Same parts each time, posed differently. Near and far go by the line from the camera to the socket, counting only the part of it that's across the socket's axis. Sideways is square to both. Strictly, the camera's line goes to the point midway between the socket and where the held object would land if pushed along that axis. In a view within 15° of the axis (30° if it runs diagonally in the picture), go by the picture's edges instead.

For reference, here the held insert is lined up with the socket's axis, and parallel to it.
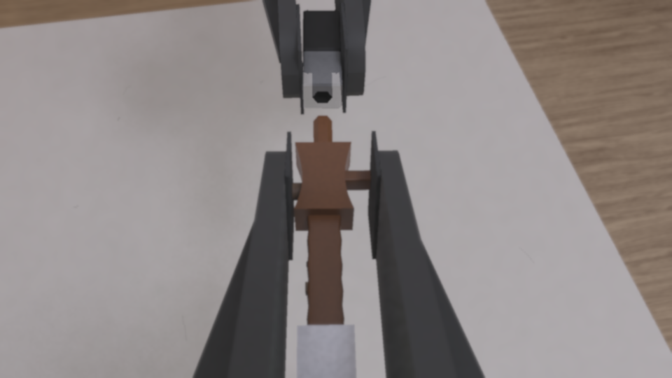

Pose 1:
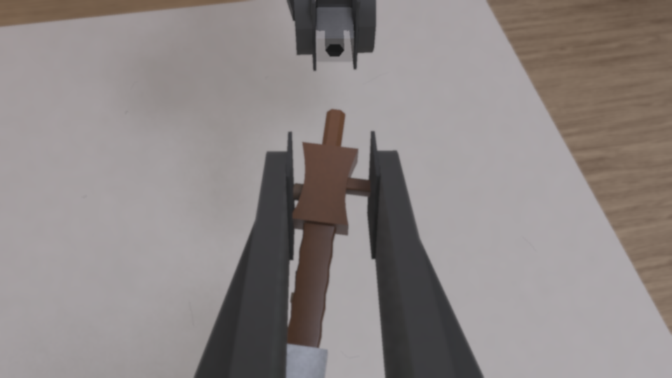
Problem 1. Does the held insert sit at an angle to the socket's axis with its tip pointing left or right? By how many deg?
9° right
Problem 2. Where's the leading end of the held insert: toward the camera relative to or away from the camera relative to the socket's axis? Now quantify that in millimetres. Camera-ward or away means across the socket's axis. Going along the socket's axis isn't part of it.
2 mm toward
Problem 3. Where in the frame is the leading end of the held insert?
[336, 112]
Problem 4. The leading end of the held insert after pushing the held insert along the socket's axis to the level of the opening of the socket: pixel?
[334, 44]

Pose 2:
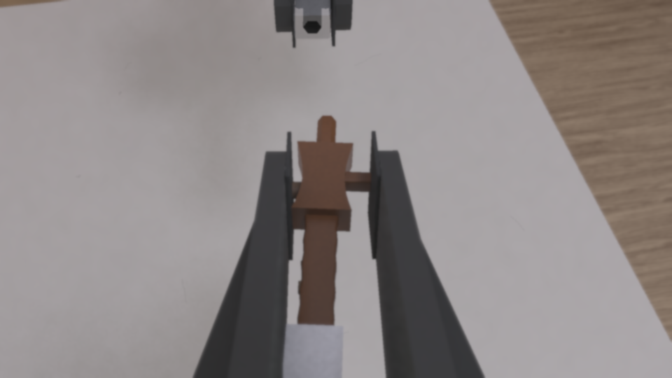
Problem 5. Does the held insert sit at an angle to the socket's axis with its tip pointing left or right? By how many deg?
3° right
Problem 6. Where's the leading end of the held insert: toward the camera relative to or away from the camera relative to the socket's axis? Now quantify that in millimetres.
1 mm away
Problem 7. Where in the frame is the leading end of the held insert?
[327, 120]
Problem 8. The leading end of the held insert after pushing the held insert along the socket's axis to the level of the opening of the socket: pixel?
[325, 30]

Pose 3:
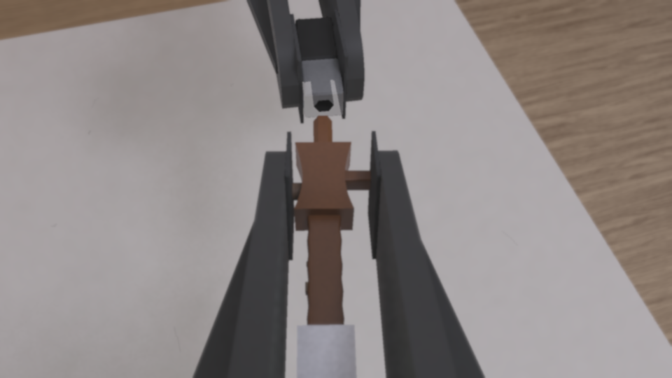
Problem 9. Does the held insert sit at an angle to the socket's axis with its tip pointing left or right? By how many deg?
5° right
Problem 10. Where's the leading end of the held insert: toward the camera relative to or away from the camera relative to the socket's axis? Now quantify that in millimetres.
1 mm toward
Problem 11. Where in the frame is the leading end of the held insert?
[322, 120]
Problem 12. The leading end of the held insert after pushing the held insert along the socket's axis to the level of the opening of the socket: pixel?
[320, 103]

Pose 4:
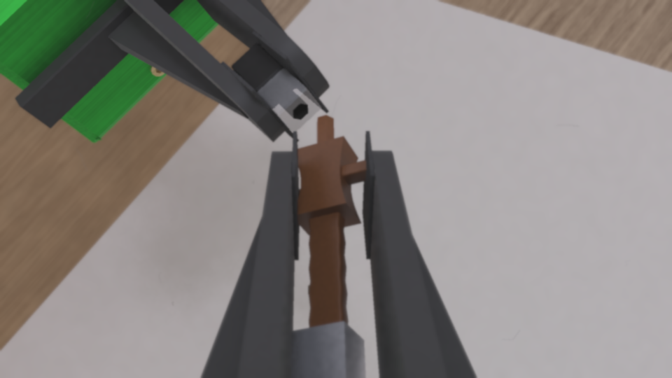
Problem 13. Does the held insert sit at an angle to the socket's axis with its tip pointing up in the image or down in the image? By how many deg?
33° up
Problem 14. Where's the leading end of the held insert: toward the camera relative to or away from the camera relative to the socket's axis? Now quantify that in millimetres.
0 mm
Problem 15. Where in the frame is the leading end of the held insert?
[325, 120]
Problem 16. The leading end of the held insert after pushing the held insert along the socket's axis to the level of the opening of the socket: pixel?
[308, 104]

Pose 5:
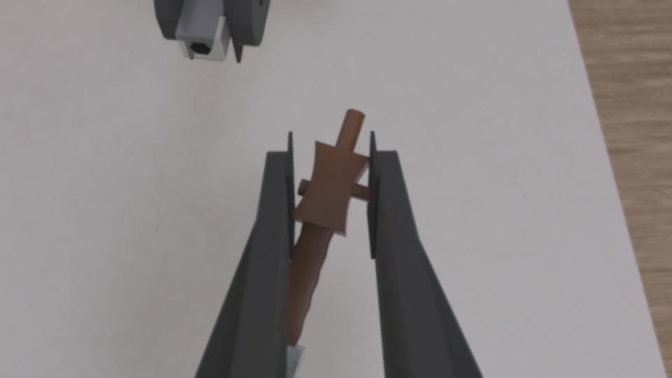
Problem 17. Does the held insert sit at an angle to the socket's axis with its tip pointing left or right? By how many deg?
8° right
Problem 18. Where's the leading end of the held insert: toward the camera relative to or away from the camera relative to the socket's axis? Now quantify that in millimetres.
7 mm away
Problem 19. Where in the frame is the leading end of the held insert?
[356, 112]
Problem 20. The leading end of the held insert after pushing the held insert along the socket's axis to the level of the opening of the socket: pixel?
[358, 100]

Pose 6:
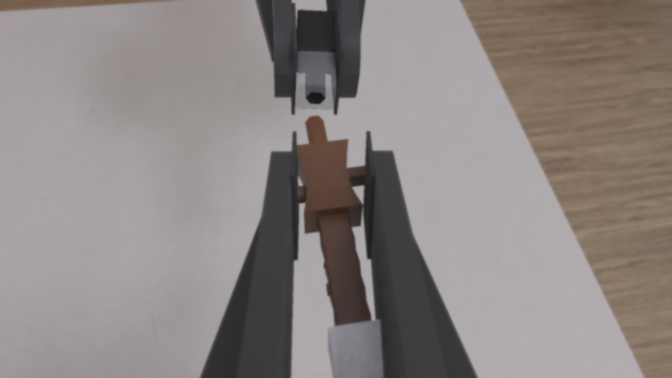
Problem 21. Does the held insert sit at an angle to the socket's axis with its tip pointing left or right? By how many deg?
8° left
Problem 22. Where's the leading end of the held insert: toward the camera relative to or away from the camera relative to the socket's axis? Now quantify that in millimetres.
1 mm away
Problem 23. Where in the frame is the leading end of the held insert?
[314, 120]
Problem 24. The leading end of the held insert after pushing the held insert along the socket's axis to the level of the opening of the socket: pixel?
[314, 101]
